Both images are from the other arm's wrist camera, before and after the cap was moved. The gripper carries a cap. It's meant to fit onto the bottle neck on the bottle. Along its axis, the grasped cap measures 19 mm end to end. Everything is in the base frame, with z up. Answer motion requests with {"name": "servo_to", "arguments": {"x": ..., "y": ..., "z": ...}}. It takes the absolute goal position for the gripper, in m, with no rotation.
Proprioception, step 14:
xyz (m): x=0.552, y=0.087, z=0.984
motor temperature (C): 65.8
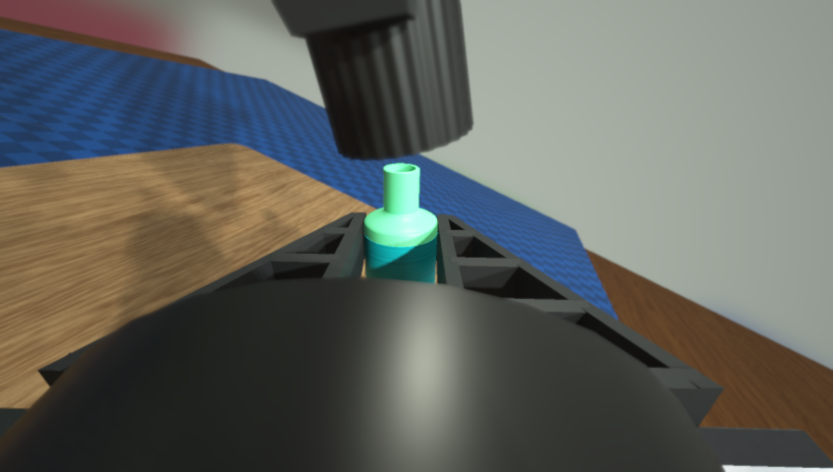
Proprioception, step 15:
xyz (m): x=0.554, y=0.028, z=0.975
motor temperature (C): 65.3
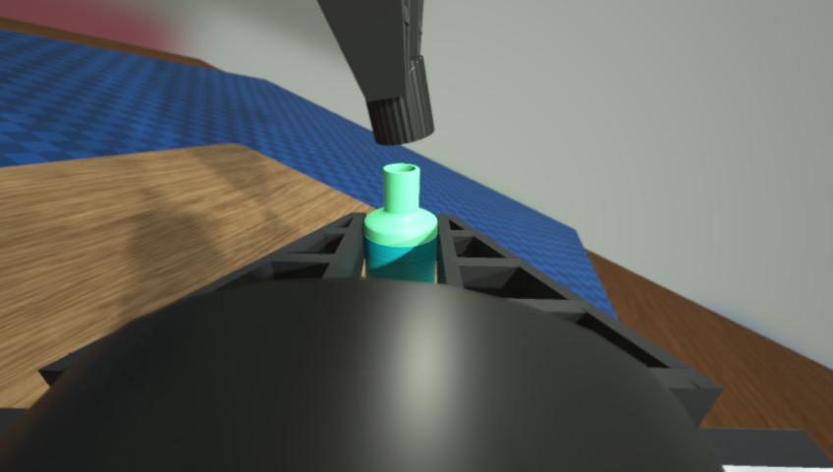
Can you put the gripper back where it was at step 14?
{"name": "servo_to", "arguments": {"x": 0.552, "y": 0.087, "z": 0.984}}
